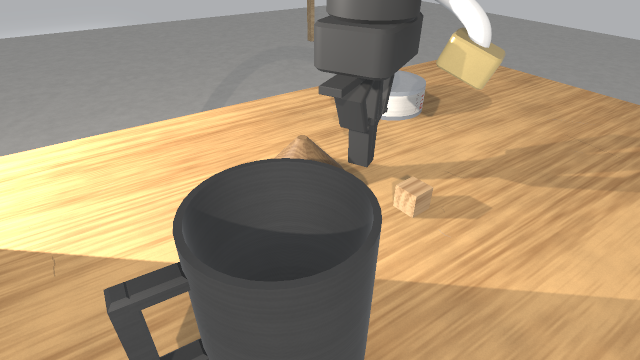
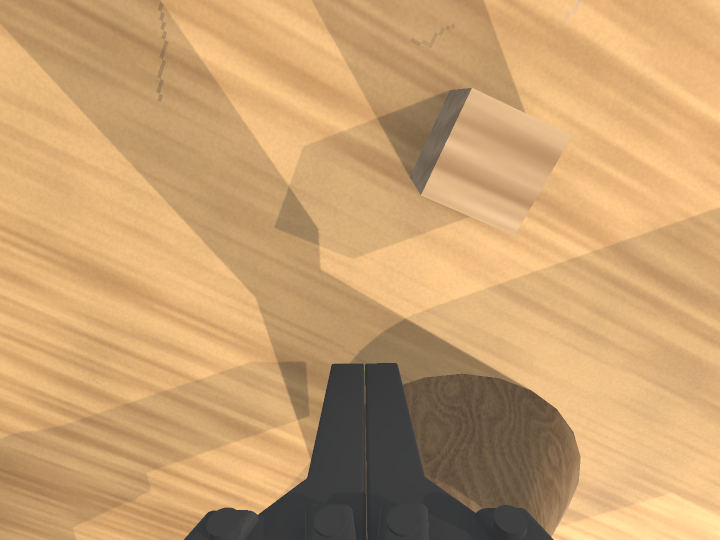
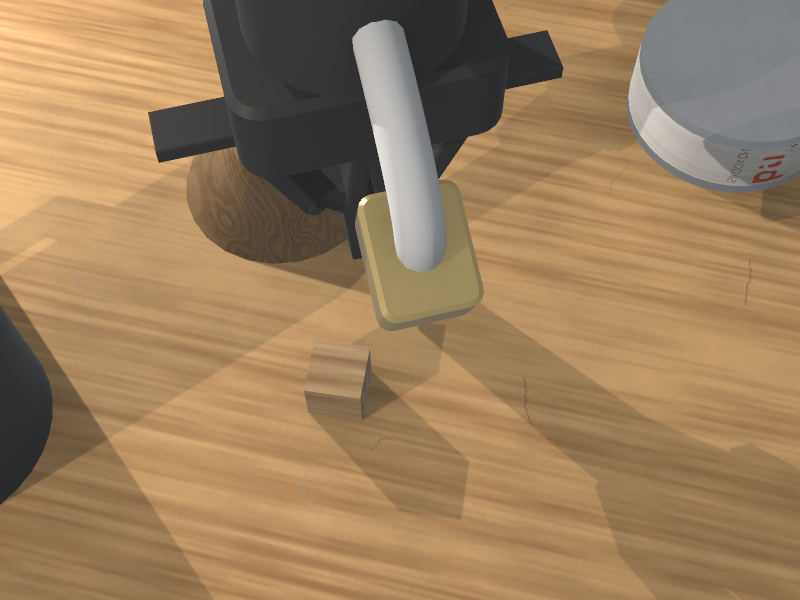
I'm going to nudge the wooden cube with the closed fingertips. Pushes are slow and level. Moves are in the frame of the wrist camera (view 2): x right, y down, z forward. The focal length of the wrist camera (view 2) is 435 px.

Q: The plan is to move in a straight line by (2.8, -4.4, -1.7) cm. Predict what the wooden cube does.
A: It slides, and turns counterclockwise by about 25° (seen from above).
